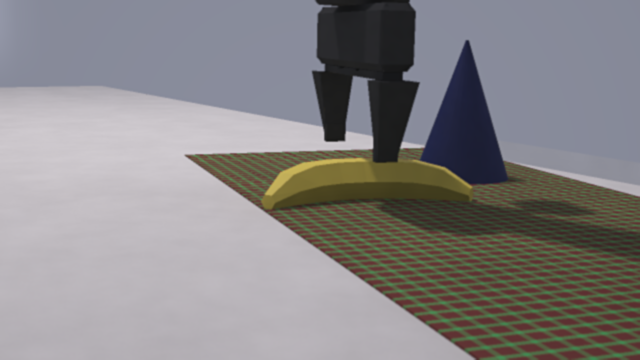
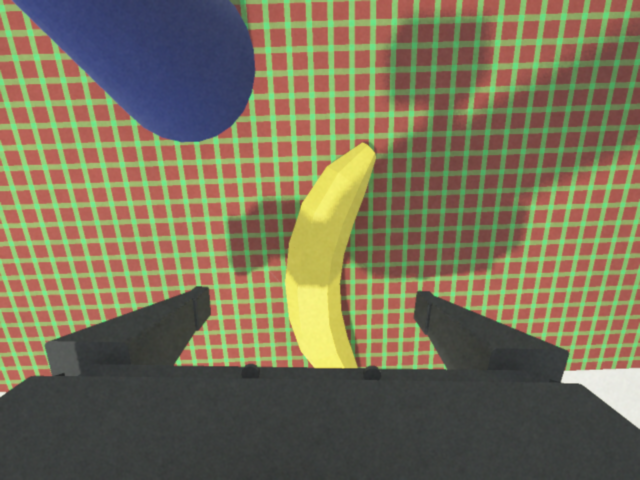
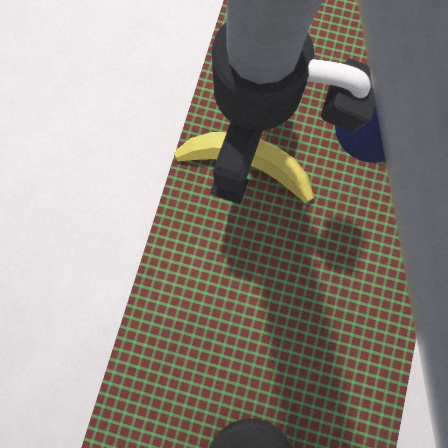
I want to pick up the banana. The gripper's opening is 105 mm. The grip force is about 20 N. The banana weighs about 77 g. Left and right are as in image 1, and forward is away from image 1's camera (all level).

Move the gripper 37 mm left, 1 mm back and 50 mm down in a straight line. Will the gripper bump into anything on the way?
Yes.
